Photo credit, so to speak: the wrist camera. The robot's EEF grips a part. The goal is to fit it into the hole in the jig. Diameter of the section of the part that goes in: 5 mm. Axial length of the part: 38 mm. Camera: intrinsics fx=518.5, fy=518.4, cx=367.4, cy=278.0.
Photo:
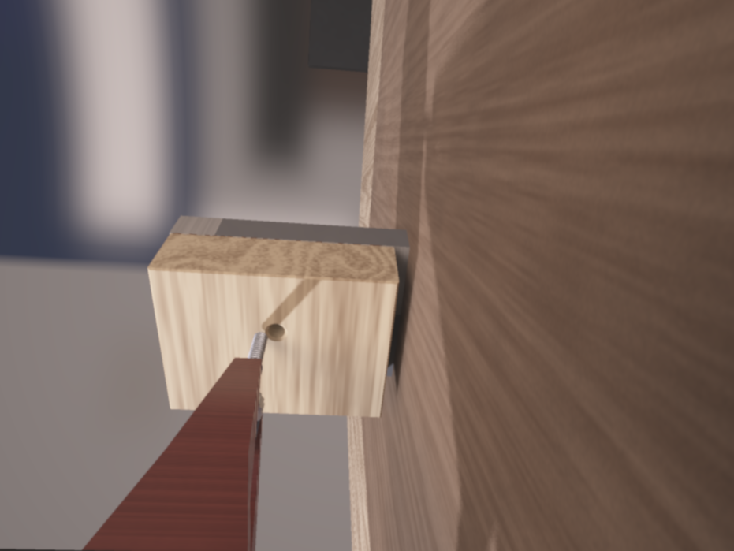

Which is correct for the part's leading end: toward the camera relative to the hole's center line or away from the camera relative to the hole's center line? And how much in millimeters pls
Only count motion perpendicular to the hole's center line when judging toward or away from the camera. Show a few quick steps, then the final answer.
Tip at (261, 337), hole at (276, 332)
Gap along the axis ≈ 2.0 mm
Pushed straight in, it lands at (261, 333)
Its miss has a component of 3.9 px away from the camera
Scale that way ≈ 2.24 px/mm
Offset = 3.9 / 2.24 = 1.7 mm
Final answer: Away, 1.7 mm
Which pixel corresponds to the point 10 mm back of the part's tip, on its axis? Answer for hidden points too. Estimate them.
(256, 354)
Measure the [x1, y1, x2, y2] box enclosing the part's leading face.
[254, 331, 267, 342]
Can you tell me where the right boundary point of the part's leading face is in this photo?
(267, 338)
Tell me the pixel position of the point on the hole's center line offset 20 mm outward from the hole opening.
(268, 370)
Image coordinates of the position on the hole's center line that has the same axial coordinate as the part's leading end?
(275, 336)
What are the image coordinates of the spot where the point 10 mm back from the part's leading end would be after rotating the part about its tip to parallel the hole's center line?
(256, 355)
